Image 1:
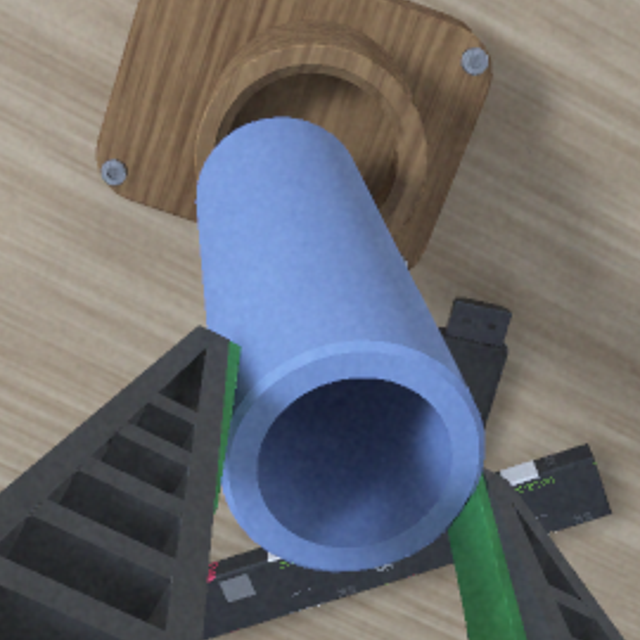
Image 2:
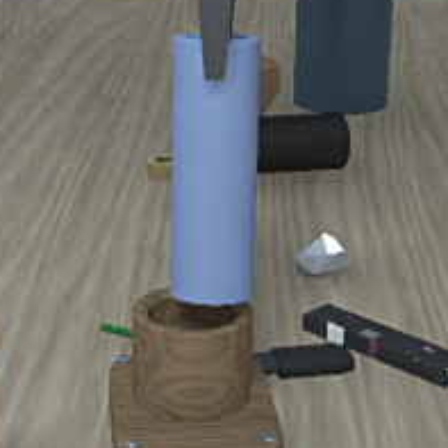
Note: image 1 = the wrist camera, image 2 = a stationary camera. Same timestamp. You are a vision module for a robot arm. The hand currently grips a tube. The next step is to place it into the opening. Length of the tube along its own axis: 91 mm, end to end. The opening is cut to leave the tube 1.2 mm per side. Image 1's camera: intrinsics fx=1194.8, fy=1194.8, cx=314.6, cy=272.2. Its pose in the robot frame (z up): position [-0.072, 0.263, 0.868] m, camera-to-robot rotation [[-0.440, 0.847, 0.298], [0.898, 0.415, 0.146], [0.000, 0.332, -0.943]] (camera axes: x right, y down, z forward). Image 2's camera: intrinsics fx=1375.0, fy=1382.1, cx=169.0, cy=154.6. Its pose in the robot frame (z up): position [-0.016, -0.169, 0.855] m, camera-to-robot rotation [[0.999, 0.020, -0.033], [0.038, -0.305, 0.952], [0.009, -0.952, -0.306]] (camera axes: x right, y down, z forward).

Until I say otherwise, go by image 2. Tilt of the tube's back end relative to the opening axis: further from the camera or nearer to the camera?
Further
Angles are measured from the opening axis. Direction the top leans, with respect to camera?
Away from the camera.
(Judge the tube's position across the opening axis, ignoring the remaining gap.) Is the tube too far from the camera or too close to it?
Too close to the camera, by 3.1 mm.
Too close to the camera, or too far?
Too close.
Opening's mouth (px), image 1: (311, 162)
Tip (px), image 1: (279, 198)
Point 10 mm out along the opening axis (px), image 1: (311, 175)
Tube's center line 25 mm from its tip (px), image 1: (293, 248)
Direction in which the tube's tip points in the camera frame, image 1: [-0.12, -0.39, 0.91]
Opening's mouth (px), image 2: (192, 308)
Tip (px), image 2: (211, 292)
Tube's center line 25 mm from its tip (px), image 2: (213, 224)
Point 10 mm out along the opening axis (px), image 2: (192, 283)
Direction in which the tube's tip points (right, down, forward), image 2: [-0.01, 0.98, 0.18]
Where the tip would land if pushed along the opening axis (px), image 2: (211, 312)
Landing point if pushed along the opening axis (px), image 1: (280, 186)
